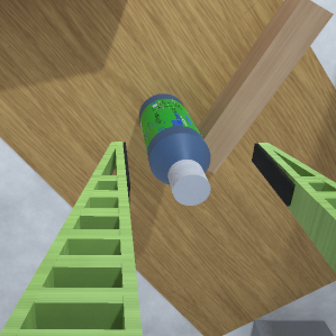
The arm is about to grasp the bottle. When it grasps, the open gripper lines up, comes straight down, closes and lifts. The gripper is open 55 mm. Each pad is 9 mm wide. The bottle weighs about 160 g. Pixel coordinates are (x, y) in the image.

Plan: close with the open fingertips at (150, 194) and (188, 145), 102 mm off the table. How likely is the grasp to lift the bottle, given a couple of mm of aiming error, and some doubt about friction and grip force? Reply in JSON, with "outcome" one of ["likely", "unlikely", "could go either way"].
{"outcome": "could go either way"}
